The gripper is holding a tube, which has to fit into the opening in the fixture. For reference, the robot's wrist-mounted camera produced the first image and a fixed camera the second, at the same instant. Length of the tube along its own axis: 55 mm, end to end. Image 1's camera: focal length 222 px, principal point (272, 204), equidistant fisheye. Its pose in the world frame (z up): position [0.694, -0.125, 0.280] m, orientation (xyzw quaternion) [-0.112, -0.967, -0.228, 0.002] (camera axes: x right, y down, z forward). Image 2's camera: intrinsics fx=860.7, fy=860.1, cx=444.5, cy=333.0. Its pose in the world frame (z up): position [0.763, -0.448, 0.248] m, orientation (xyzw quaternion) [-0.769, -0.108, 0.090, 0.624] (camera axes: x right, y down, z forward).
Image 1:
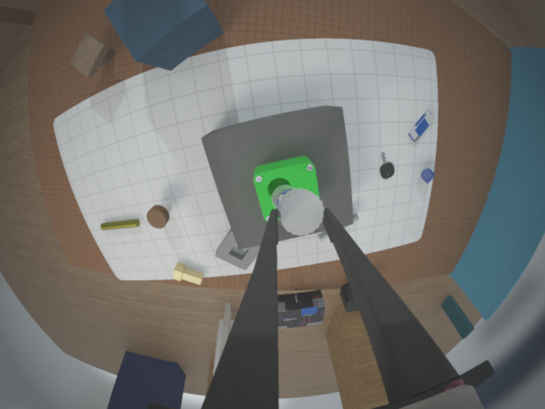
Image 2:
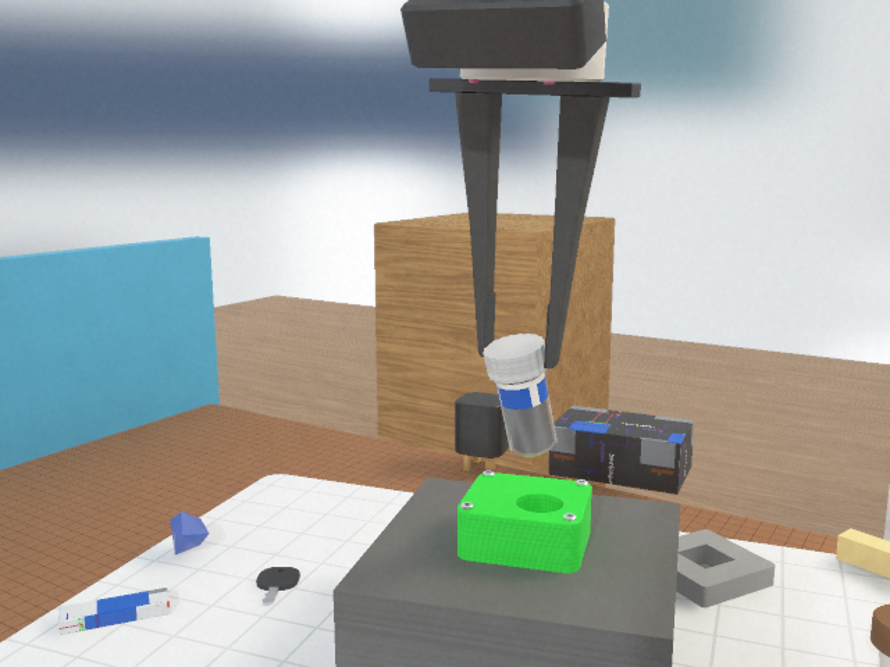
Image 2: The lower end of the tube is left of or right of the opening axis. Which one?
left
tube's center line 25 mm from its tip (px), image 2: (524, 401)
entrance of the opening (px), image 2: (539, 503)
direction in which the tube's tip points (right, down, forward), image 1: [-0.16, -0.21, 0.96]
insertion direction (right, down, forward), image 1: [-0.05, -0.44, 0.90]
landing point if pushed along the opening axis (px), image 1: (281, 185)
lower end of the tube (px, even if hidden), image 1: (284, 198)
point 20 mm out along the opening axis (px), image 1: (281, 197)
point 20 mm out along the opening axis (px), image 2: (540, 465)
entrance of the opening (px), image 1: (279, 189)
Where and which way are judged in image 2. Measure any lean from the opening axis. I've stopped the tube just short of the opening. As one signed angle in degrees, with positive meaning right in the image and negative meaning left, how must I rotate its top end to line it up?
10.9°
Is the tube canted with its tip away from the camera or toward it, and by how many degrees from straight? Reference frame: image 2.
Tip away from the camera, 10.4°
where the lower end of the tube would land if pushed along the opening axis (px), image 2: (532, 505)
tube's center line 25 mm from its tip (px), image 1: (291, 204)
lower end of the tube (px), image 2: (533, 445)
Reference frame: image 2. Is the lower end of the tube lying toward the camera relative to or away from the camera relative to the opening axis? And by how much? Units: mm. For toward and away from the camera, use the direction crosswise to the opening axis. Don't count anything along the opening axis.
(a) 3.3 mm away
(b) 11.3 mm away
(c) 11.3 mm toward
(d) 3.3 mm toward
d
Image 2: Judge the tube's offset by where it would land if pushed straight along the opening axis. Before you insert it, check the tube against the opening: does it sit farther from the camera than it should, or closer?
Closer
